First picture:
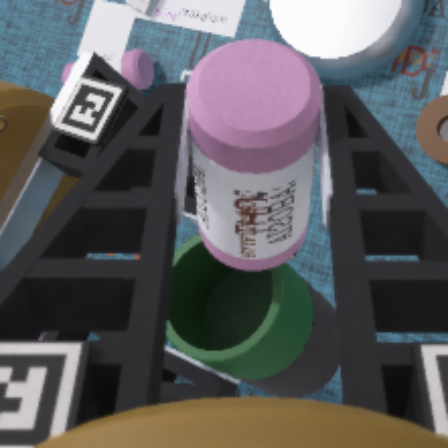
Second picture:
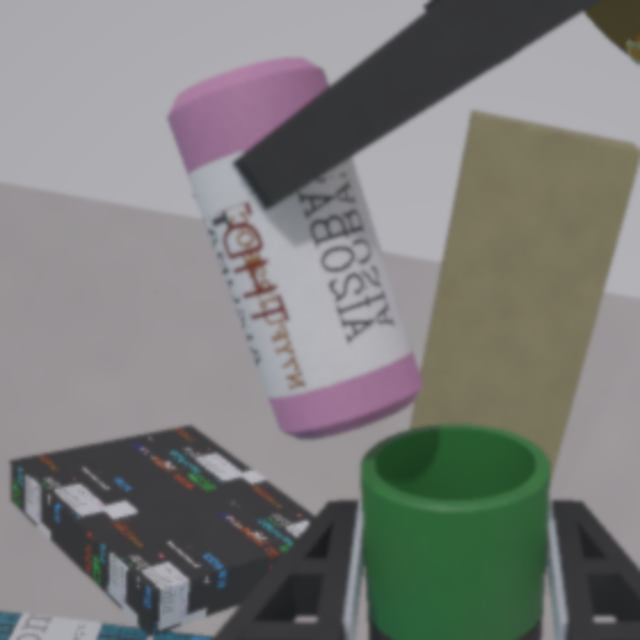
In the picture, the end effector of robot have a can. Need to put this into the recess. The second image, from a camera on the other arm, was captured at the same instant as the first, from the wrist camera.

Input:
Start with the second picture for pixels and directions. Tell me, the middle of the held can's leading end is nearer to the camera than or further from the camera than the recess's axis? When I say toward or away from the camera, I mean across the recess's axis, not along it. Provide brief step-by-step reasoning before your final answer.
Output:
The second picture: leading end at [355, 418], recess at [455, 462]
The first picture: leading end at [253, 225], recess at [218, 292]
Let g be the gap along the axis, d the offset away from the second picture's camera, and s the offset to the right in the second picture
s ≈ -14.6 mm
In the second picture it looks 6.5 mm out along the axis: 0.9 g + 0.44 d + 0.02 s = 6.5
In the first picture it looks 1.4 mm out along the axis: 0.41 g - 0.89 d - 0.2 s = 1.4
Solving: g = 5.5 mm, d = 4.2 mm
Answer: Further

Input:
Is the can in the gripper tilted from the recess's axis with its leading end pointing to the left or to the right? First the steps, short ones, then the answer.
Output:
Leading end at [355, 418]
30 mm back along its center line: [287, 216]
If it were straight, that would be at [345, 212]
The difference has a component of 61.7 px to the left
At about 7.34 px/mm, that's 61.7 / 7.34 = 8.4 mm
Its rear end leans asin(8.4 / 30) = 16° that way, so its leading end points to the right
Answer: Right

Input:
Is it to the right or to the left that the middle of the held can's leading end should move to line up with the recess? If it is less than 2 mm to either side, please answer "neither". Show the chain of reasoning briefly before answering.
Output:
Leading end at [355, 418], recess at [455, 462]
Gap along the axis ≈ 5.5 mm
Pushed straight in, it lands at [357, 451]
Its miss has a component of 97.6 px to the left
Scale that way ≈ 6.68 px/mm
Offset = 97.6 / 6.68 = 14.6 mm
Answer: Right

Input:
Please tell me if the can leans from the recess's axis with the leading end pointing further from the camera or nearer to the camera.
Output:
Nearer
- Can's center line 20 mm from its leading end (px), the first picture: [253, 175]
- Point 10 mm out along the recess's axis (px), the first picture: [200, 280]
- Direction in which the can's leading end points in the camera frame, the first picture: [-0.02, 0.59, 0.81]
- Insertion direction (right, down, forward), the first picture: [0.29, 0.42, 0.86]
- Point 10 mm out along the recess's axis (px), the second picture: [455, 399]
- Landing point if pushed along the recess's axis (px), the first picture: [261, 233]

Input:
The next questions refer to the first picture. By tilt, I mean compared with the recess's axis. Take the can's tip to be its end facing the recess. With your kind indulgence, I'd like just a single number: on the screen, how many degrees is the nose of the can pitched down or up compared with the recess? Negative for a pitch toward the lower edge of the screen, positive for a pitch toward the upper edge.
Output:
-10°
